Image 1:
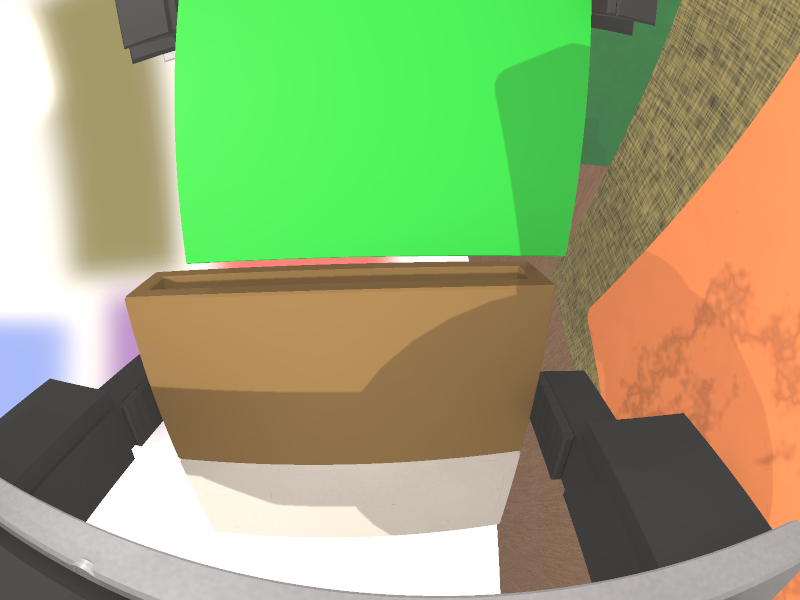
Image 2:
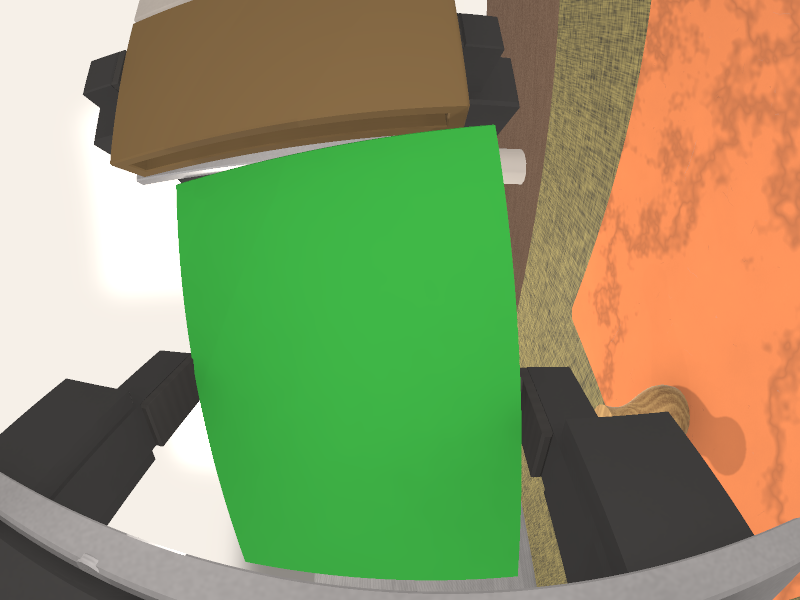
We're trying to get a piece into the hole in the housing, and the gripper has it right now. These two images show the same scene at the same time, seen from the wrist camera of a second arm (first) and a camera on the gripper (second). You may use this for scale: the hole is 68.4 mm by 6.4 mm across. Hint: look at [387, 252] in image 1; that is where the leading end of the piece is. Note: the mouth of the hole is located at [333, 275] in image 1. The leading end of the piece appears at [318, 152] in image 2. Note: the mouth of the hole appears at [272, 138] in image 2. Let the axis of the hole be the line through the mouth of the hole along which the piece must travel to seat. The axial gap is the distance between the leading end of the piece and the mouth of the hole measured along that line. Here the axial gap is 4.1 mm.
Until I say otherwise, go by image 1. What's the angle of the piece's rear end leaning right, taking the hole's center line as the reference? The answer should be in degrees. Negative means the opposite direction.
2

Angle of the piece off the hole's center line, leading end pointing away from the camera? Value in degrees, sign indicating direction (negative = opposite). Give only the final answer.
1

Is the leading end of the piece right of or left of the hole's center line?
Right

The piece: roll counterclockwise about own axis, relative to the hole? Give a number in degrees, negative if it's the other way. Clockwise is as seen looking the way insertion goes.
6

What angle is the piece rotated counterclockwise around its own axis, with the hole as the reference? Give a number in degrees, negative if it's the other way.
6

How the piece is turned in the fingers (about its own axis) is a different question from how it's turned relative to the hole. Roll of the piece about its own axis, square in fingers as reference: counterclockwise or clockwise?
Counterclockwise
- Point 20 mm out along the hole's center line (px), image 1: [328, 157]
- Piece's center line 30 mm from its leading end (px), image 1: [396, 68]
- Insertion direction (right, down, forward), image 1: [-0.01, 0.92, 0.40]
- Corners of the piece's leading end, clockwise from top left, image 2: [176, 184], [495, 124], [493, 132], [188, 187]
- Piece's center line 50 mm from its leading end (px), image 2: [345, 409]
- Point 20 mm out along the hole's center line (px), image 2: [273, 237]
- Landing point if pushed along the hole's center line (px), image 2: [318, 133]
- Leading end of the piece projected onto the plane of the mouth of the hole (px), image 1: [387, 275]
